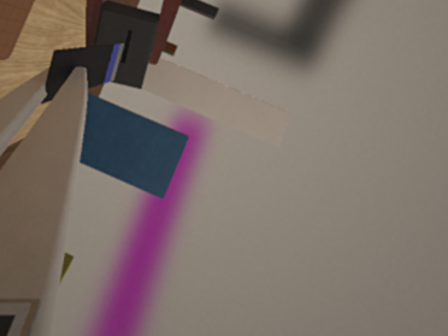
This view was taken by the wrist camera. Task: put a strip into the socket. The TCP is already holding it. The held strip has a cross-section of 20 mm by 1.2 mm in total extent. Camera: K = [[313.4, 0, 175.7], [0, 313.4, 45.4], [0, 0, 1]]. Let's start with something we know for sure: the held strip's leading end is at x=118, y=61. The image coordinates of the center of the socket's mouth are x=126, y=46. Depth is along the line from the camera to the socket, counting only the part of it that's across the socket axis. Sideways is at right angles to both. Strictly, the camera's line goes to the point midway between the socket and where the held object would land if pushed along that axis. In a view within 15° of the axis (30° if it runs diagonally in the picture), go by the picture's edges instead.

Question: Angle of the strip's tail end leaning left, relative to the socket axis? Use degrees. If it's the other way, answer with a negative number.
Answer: 23
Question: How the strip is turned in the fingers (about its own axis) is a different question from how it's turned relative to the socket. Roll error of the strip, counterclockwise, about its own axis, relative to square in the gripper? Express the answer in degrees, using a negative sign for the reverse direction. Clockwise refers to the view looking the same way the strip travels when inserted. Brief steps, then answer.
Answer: Across its tip, its midline runs from x=112, y=80 to x=123, y=43
Square in the fingers, that would run from x=118, y=81 to x=117, y=41
So it's rolled about 18° clockwise
Answer: -18
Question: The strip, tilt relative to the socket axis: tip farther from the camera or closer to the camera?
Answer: farther
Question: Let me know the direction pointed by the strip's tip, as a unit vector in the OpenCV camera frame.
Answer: [0.30, -0.06, 0.95]
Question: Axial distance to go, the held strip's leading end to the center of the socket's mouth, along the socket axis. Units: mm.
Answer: 25.9 mm
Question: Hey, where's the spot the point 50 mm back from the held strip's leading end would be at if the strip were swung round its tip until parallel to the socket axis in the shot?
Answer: x=93, y=117
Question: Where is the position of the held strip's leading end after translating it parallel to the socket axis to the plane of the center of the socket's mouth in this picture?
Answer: x=125, y=43
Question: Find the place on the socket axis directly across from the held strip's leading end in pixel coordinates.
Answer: x=118, y=65
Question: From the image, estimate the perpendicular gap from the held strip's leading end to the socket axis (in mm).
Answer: 1.8 mm
